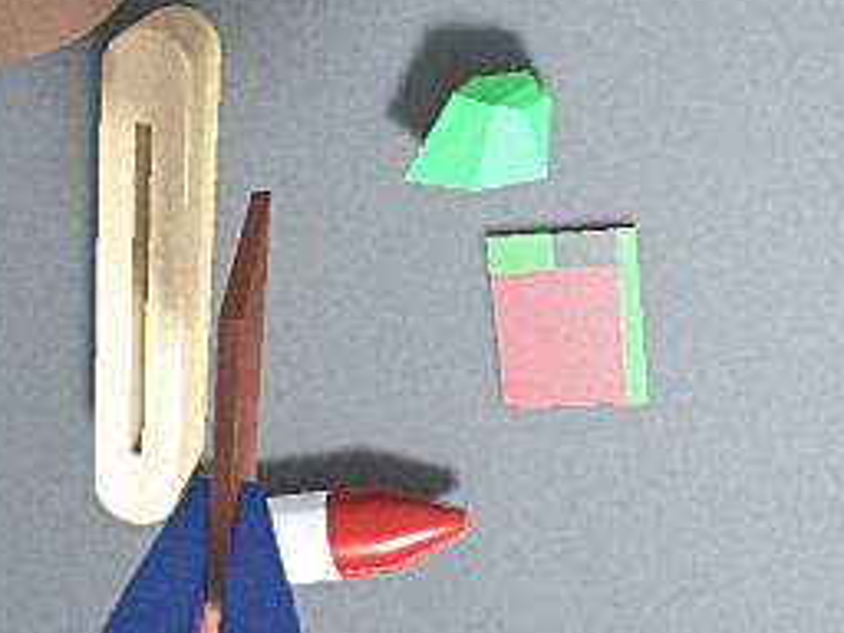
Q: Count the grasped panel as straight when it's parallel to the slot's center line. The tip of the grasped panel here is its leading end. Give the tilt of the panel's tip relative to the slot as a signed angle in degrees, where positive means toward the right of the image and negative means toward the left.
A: -7.6°

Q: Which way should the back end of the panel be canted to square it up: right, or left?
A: It should be canted left.

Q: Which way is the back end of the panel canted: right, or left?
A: It's canted right.

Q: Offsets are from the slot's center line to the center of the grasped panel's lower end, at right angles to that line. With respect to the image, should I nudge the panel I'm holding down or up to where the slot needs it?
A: down

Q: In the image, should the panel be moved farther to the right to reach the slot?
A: No

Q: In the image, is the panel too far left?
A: No

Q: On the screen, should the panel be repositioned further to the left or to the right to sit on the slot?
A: It should be repositioned further to the left.
